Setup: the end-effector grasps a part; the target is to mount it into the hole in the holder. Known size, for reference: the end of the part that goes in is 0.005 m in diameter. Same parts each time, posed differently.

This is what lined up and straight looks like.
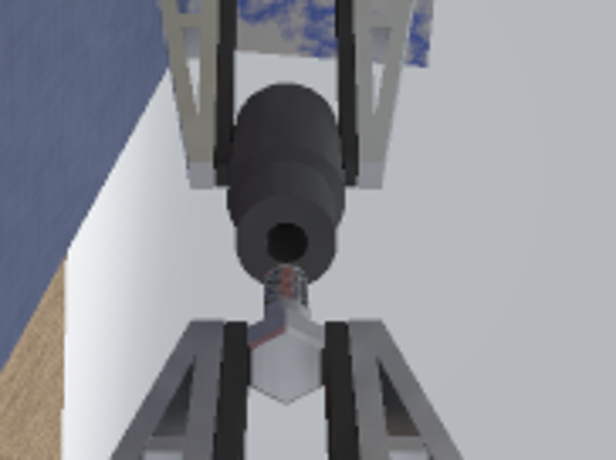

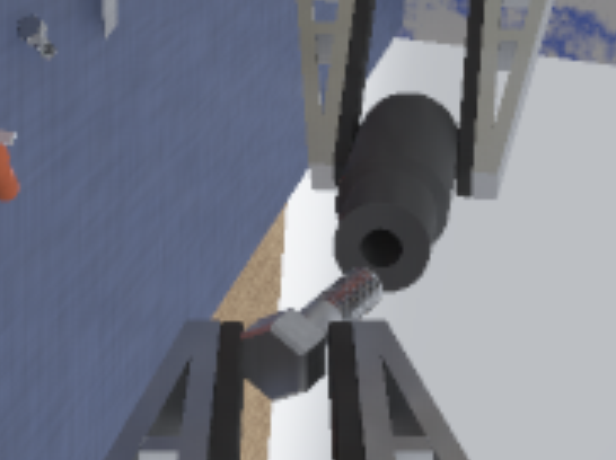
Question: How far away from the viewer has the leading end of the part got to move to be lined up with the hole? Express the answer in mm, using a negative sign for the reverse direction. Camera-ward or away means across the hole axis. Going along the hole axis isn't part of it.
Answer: 4

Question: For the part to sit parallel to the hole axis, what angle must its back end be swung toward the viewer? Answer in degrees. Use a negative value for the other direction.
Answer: 5.5

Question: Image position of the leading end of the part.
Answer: (363, 286)

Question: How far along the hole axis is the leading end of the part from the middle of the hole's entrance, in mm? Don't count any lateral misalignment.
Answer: 21 mm

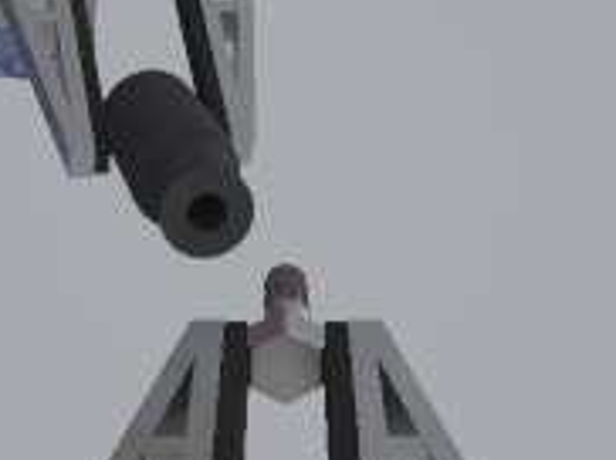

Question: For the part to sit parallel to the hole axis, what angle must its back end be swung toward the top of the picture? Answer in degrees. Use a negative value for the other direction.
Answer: 0.6

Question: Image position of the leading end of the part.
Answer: (286, 283)

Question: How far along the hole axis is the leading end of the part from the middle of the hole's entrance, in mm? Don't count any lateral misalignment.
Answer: 24 mm

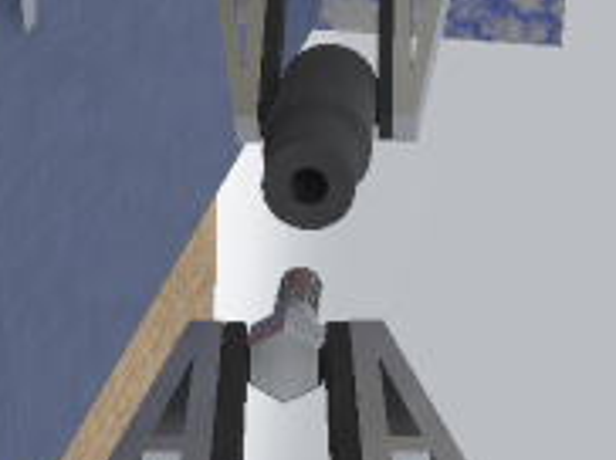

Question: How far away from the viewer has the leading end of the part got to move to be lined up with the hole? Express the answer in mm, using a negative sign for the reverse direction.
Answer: -1

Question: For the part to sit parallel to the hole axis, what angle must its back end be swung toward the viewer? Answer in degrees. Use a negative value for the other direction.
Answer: -1.9

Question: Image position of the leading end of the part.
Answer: (301, 285)

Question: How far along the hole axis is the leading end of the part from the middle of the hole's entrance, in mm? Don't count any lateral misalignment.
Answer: 28 mm

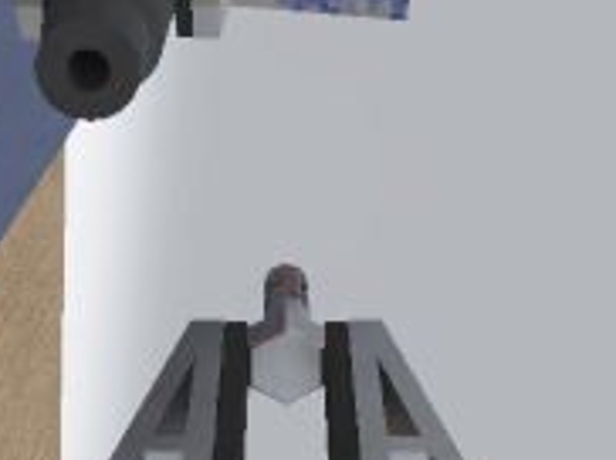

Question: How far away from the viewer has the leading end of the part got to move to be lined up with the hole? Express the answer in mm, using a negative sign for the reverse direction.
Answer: -16

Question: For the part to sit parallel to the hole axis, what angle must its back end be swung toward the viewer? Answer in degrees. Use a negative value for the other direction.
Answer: -1.0

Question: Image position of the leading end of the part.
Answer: (286, 283)

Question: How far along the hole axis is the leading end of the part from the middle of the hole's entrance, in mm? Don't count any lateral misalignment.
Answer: 12 mm
